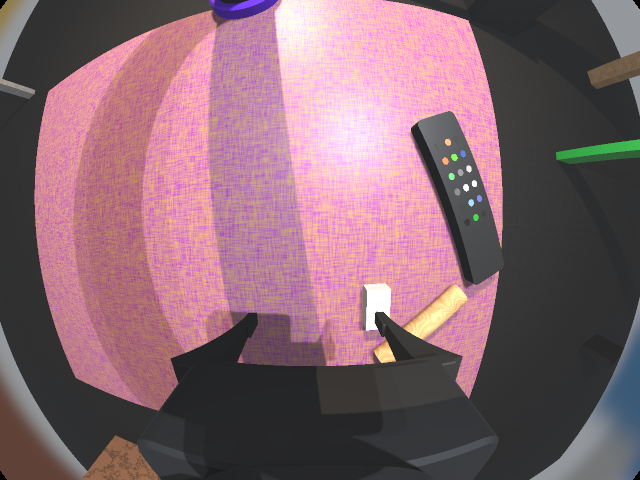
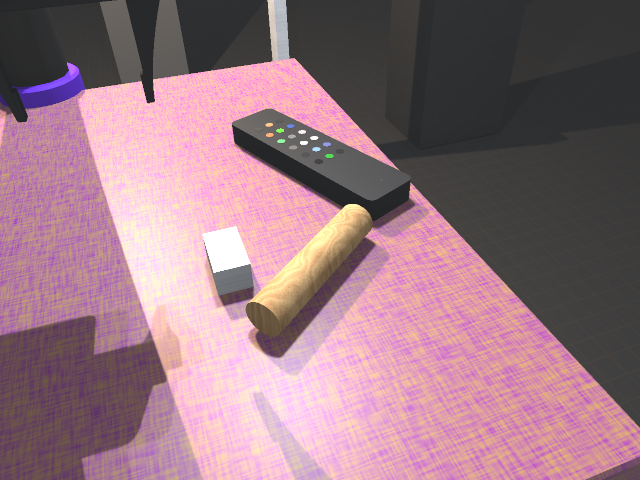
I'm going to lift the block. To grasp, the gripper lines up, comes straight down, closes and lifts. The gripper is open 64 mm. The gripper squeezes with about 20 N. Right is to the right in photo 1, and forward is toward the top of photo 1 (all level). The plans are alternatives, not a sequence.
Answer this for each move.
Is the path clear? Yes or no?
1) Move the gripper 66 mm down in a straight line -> Yes
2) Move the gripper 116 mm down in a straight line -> No
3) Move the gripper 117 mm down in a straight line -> No
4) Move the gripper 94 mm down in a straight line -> Yes
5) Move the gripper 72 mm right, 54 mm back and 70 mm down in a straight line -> Yes
